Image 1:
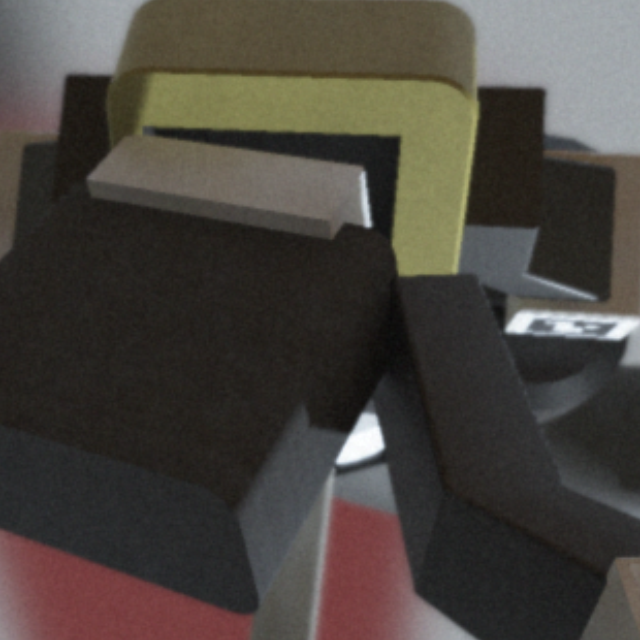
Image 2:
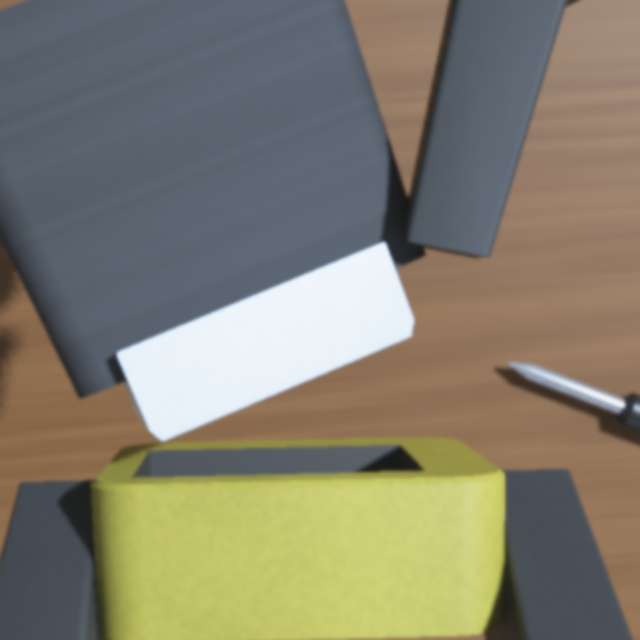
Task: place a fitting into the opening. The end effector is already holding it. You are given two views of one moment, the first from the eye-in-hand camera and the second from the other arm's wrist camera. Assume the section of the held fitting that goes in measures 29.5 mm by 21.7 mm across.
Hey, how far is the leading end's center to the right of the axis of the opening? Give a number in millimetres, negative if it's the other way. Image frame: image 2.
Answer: -0.4
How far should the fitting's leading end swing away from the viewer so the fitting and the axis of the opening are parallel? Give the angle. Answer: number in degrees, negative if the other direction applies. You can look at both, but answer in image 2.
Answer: -1
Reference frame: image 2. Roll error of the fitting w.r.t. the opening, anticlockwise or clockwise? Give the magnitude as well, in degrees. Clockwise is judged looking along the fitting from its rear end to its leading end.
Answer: Anticlockwise, 9 deg
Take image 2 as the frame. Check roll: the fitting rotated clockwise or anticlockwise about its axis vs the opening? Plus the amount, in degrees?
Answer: Anticlockwise, 9 deg
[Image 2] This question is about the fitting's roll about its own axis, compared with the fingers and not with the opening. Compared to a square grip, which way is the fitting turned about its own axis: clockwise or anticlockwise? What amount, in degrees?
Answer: Anticlockwise, 14 deg
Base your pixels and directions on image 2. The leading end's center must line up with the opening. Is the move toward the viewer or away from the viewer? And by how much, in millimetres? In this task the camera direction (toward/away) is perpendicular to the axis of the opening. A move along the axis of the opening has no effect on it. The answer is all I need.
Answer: Toward, 3.7 mm
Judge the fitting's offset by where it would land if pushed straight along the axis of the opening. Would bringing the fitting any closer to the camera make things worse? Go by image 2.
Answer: No
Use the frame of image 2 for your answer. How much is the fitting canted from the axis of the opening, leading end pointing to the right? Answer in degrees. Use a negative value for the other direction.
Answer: 21
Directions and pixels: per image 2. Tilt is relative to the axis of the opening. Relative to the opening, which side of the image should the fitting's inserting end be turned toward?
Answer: Left
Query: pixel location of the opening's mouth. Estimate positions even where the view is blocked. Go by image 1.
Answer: (269, 204)
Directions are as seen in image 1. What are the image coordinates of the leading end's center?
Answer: (259, 223)
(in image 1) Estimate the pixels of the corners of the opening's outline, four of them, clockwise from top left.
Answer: (141, 125), (401, 135), (389, 279), (153, 265)
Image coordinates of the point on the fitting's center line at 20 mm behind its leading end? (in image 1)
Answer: (173, 336)
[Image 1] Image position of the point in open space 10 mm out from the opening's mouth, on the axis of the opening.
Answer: (260, 260)
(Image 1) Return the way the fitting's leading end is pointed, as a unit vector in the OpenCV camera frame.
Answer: [0.52, -0.65, 0.55]
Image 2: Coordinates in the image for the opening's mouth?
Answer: (277, 460)
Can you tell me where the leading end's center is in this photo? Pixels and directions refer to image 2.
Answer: (271, 384)
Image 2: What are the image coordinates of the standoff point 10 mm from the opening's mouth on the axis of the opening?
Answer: (275, 368)
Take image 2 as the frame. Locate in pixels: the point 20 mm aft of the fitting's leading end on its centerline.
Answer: (201, 212)
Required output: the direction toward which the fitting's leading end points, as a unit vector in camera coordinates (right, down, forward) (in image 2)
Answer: [0.37, 0.90, 0.21]
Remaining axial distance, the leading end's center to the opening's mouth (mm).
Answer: 8.0 mm
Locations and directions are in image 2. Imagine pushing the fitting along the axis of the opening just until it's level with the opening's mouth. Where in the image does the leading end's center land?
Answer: (273, 455)
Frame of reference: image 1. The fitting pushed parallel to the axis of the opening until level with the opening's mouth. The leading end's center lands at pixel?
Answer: (266, 180)
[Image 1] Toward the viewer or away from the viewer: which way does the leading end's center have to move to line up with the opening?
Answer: Away
